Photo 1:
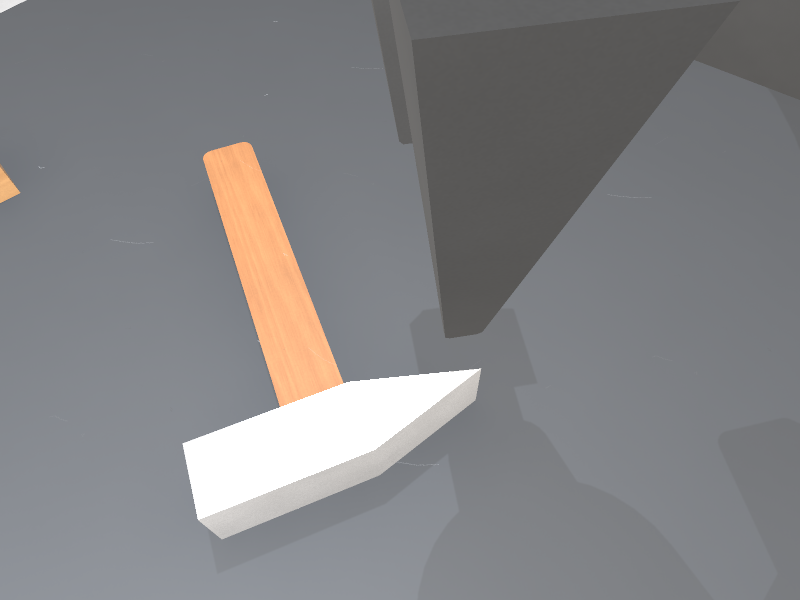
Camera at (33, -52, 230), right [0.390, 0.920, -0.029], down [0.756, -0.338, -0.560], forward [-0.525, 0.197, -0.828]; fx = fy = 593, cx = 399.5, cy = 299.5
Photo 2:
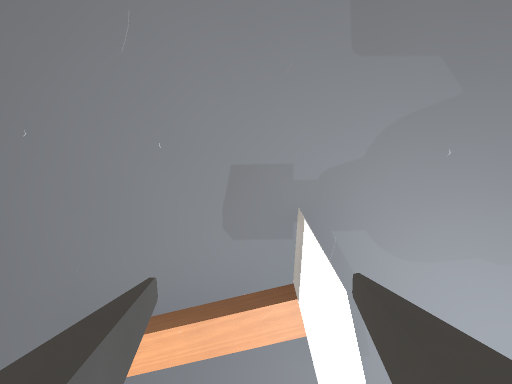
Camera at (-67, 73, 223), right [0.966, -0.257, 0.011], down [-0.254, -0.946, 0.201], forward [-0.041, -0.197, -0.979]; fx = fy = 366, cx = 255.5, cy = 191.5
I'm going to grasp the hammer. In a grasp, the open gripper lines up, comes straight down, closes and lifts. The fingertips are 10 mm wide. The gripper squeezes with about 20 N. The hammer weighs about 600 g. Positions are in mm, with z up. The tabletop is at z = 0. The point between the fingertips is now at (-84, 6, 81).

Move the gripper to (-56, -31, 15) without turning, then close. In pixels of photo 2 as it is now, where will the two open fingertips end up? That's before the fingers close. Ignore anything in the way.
(247, 281) and (381, 278)

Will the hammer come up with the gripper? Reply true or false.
true
